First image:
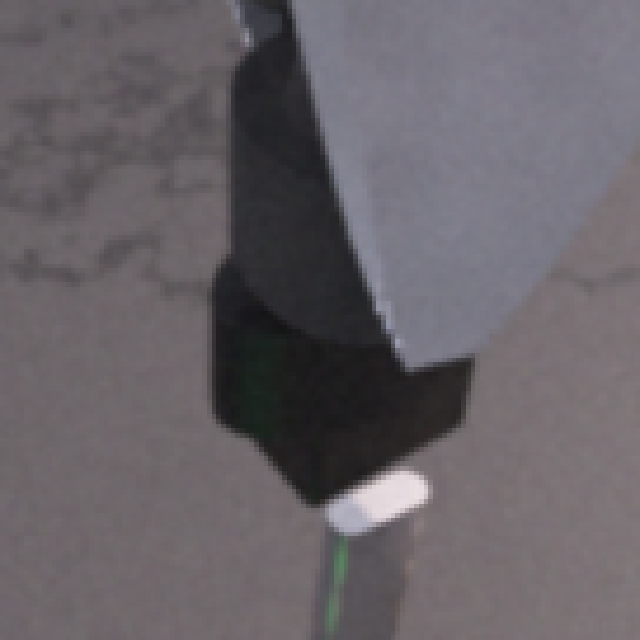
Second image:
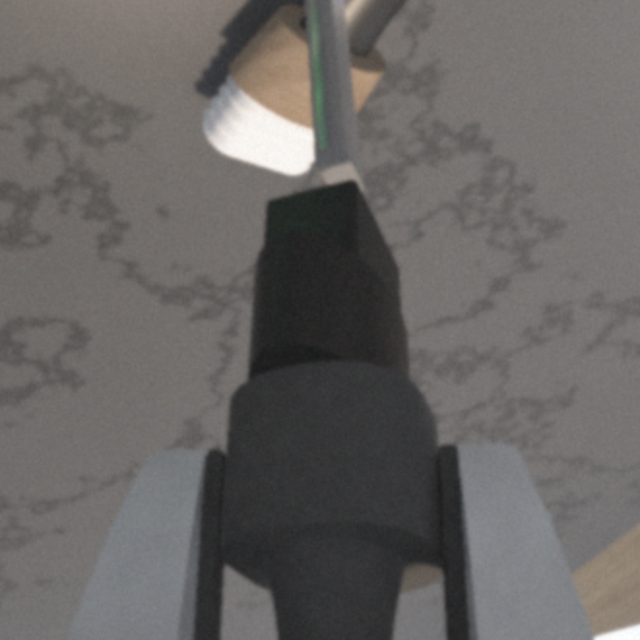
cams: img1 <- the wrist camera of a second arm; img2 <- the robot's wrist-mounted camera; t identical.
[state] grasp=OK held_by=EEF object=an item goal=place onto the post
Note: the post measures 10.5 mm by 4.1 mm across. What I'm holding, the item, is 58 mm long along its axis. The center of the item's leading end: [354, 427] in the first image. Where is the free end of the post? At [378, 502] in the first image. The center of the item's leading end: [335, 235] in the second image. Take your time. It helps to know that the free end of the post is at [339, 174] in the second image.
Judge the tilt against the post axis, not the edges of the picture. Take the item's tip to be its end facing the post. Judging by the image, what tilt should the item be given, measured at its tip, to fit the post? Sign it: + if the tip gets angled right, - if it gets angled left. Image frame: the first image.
-2°

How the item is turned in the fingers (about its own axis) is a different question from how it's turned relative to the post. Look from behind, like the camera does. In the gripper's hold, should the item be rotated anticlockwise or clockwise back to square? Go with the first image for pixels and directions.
It should be rotated clockwise by 17 degrees.

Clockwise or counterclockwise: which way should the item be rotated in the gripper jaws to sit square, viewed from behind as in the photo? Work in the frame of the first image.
Clockwise

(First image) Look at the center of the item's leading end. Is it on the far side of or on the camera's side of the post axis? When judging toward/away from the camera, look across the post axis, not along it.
Camera's side

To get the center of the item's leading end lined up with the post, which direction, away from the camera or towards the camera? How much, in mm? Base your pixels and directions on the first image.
3 mm away

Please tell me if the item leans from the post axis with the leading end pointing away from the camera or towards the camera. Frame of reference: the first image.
Away

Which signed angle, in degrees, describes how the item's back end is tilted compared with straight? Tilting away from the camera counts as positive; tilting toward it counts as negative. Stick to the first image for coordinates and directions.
-5°

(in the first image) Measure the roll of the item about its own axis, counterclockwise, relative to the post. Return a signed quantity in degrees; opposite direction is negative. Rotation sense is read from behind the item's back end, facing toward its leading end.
1

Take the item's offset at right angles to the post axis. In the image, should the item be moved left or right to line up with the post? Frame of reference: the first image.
Right
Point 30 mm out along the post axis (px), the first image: [422, 264]
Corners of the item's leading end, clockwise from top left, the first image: [240, 431], [394, 348], [467, 424], [311, 513]
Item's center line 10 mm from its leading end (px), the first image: [362, 353]
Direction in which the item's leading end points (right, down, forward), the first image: [0.01, 0.57, 0.82]
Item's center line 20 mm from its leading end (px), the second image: [335, 390]
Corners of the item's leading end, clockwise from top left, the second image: [264, 198], [355, 175], [400, 269], [319, 287]
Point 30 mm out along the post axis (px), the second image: [356, 390]
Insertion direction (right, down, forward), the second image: [-0.07, -0.85, 0.53]
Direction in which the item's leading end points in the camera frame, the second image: [-0.01, -0.81, 0.58]
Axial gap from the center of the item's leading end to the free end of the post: 13 mm
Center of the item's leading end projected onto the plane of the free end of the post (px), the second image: [329, 152]
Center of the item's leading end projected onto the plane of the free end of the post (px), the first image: [339, 519]
